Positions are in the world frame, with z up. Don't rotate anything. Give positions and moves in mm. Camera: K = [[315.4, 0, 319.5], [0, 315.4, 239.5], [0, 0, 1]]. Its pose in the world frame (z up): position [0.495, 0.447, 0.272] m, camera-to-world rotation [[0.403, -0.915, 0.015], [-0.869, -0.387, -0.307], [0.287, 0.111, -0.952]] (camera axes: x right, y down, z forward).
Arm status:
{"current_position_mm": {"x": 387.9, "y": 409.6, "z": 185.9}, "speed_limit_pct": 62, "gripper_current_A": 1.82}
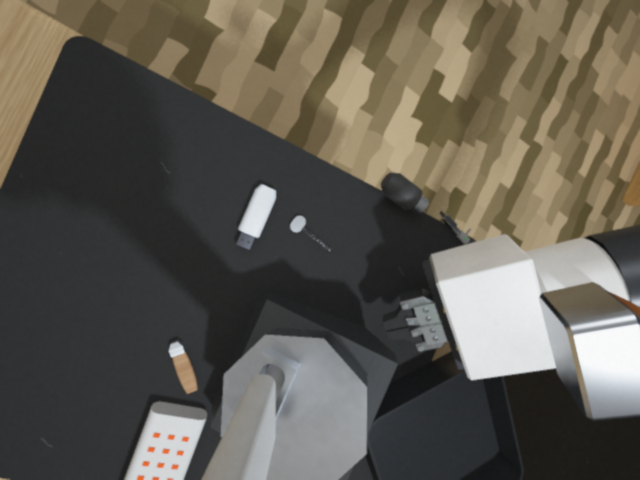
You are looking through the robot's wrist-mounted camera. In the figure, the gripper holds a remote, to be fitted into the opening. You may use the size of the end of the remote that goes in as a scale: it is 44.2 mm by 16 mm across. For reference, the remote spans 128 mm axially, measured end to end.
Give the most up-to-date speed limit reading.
62%
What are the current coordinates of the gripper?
{"x": 387.9, "y": 409.6, "z": 185.9}
